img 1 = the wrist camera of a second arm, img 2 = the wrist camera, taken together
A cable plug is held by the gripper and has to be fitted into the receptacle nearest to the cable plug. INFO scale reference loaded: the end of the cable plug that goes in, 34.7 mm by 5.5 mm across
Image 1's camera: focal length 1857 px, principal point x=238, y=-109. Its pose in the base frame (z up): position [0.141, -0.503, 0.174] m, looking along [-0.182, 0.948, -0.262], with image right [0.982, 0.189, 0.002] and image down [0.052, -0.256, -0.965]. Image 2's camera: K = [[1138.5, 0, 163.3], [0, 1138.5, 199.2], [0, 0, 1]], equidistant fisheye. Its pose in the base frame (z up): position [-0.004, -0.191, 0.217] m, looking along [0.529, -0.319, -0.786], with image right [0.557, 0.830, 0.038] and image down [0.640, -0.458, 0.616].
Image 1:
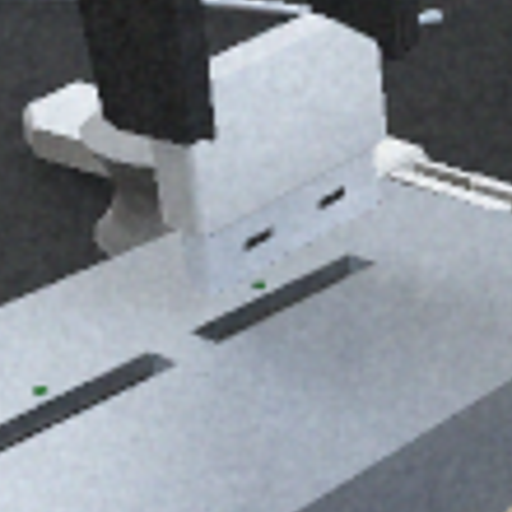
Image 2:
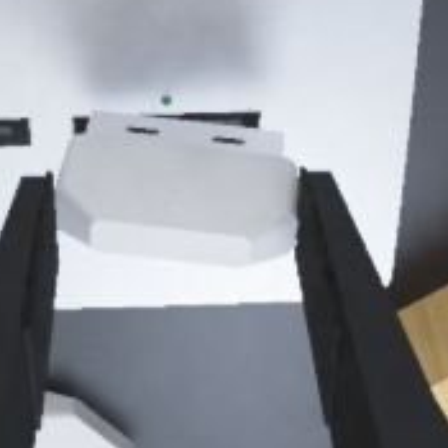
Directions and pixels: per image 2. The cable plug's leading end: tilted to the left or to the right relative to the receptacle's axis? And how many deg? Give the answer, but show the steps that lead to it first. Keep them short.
Leading end at x=186, y=132
30 mm back along its center line: x=171, y=233
If it were straight, that would be at x=196, y=226
The difference has a component of 25.5 px to the left
At about 6.28 px/mm, that's 25.5 / 6.28 = 4.1 mm
Its back end leans asin(4.1 / 30) = 8° that way, so its leading end points to the right
Final answer: 8 degrees right

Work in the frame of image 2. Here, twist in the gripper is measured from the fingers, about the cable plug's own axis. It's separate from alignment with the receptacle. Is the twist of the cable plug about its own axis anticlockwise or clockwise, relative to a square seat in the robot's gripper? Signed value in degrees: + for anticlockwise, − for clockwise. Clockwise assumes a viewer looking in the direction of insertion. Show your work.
Across its leading end, its midline runs from x=91, y=122 to x=281, y=143
Square in the fingers, that would run from x=91, y=129 to x=282, y=137
So it's rolled about 5° clockwise
Final answer: -5

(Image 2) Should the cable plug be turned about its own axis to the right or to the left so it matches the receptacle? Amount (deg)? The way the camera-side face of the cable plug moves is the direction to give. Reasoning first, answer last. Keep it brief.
Across its leading end, its midline runs from x=91, y=122 to x=281, y=143
Matched to the receptacle, that would run from x=91, y=129 to x=282, y=136
So it's rolled about 5° to the right
Final answer: 5 degrees left

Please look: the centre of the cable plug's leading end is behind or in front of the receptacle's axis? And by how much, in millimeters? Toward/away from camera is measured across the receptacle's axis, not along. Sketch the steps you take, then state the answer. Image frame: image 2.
Image 2: leading end at x=186, y=132, receptacle at x=166, y=127
Image 1: leading end at x=287, y=243, receptacle at x=286, y=296
Let g be the gap along the axis, d the offset away from image 2's camera, and s the offset to the right in image 2
s ≈ 3.5 mm
In image 2 it looks 1.3 mm out along the axis: 0.49 g + 0.87 d - 0.01 s = 1.3
In image 1 it looks 7.8 mm out along the axis: 0.91 g - 0.26 d + 0.31 s = 7.8
Solving: g = 6.7 mm, d = -2.3 mm
Final answer: 2.3 mm in front

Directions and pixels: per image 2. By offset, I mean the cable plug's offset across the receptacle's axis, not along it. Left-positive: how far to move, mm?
3.5 mm

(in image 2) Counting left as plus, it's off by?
-3.5 mm
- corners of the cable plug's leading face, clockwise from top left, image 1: x=188, y=286, x=355, y=193, x=380, y=203, x=212, y=298
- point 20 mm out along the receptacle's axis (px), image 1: x=279, y=170
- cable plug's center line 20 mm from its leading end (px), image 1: x=272, y=125
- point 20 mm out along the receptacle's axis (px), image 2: x=171, y=184
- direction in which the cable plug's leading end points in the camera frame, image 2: [0.10, -0.58, 0.81]
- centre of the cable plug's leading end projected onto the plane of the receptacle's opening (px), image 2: x=184, y=115
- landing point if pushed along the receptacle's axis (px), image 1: x=289, y=284
